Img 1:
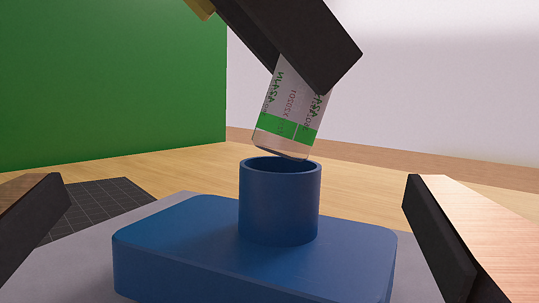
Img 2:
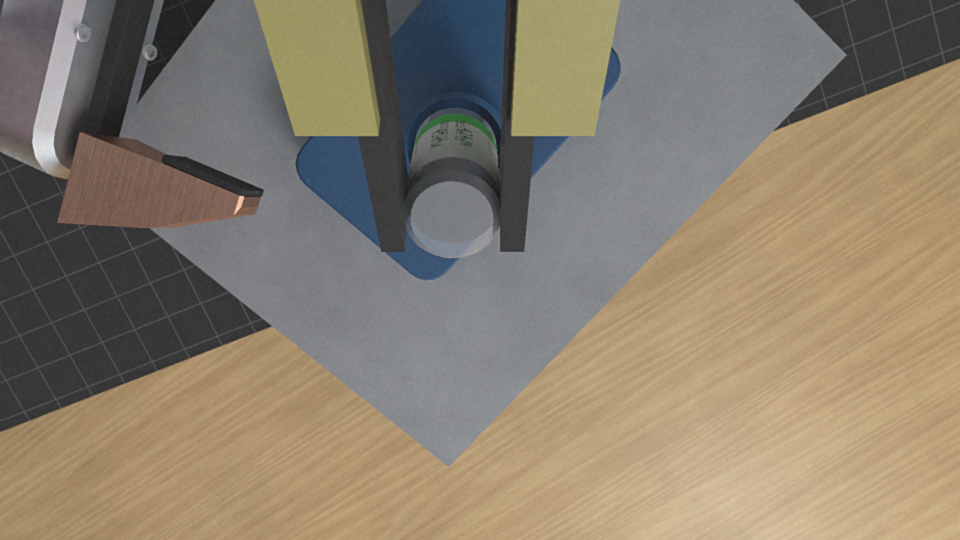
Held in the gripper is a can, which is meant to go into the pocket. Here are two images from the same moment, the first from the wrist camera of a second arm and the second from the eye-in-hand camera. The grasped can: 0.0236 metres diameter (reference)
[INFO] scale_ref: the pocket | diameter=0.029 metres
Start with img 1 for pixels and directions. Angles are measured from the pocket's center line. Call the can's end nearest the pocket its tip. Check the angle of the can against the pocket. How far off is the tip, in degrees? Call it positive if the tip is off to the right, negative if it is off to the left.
-16.8°

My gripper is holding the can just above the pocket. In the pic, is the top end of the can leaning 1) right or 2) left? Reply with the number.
1

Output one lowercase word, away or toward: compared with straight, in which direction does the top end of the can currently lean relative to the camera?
away

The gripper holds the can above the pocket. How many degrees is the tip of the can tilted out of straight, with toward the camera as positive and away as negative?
+6.6°

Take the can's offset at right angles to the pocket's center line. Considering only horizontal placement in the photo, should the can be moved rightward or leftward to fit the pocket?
It should be moved rightward.
